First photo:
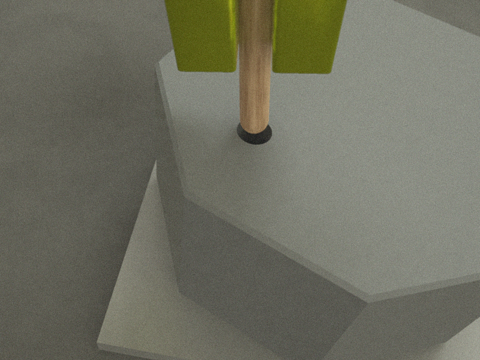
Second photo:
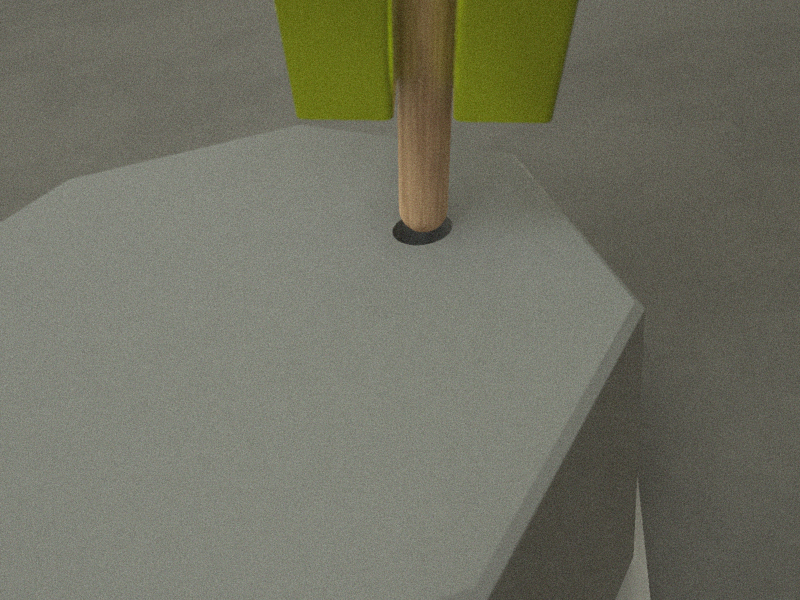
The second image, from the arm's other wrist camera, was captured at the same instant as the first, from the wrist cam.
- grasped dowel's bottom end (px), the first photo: [254, 130]
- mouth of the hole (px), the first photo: [254, 131]
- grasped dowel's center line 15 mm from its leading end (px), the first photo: [255, 48]
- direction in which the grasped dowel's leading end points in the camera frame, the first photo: [0.01, 0.71, 0.71]
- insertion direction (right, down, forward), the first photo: [-0.12, 0.60, 0.79]
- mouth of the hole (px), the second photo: [422, 228]
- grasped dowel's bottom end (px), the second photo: [423, 226]
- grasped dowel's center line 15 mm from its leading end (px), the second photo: [424, 89]
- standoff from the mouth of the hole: 0 mm
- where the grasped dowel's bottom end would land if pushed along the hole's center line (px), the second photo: [423, 228]
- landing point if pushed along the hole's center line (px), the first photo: [253, 131]

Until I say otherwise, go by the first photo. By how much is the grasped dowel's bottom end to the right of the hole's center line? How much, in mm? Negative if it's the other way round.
0

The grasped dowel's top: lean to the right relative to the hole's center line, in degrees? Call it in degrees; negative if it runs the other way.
-9

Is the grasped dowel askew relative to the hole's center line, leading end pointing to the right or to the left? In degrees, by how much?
9 degrees right

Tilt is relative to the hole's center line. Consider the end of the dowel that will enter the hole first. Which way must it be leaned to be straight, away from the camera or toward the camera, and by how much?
Away from the camera, 7°

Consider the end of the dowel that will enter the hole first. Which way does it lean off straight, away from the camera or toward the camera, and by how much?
Toward the camera, 7°

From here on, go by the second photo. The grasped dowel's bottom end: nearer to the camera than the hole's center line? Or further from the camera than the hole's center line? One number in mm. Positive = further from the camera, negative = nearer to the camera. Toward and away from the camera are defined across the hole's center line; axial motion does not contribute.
0
